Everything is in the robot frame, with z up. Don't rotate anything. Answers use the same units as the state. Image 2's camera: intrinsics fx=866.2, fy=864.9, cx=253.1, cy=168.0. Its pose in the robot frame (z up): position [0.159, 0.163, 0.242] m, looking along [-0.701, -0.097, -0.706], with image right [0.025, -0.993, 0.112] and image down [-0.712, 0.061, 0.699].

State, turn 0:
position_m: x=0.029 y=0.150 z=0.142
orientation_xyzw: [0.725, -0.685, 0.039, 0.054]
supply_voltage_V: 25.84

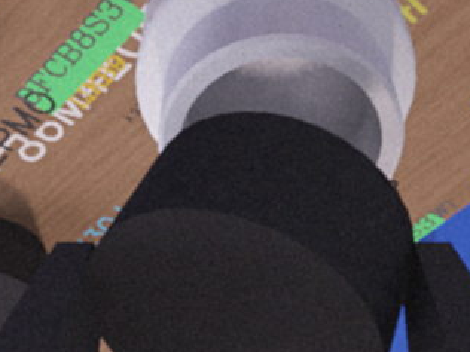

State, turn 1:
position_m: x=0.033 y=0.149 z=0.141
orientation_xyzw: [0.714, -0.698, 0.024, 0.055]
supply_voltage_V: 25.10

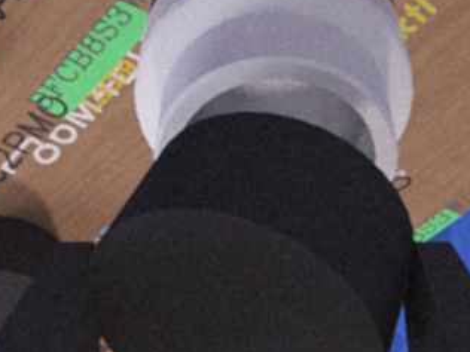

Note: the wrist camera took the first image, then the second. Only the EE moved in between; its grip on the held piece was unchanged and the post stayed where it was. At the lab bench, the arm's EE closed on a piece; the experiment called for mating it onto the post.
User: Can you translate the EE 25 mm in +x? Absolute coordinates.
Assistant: x=0.058 y=0.149 z=0.141
